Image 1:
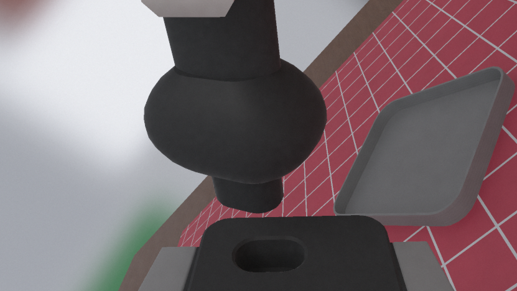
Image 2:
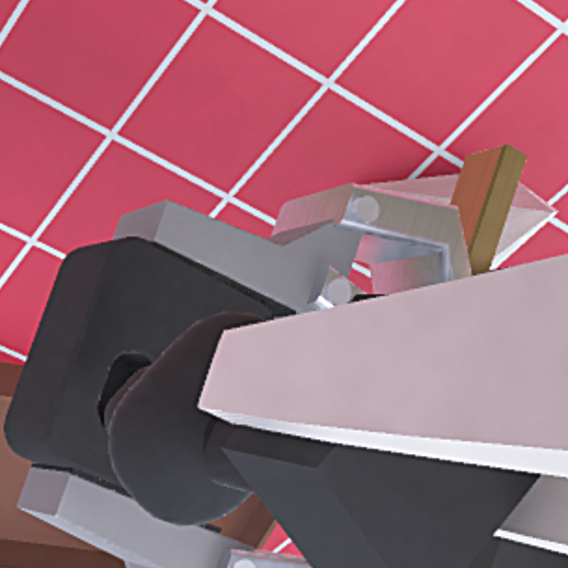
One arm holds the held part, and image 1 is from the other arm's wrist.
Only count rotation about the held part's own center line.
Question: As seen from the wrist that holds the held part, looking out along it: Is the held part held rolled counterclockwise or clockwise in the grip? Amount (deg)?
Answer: 24° clockwise
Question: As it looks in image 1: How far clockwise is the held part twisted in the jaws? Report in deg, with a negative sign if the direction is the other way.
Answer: +24
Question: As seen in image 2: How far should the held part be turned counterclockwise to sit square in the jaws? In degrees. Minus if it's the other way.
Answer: +24
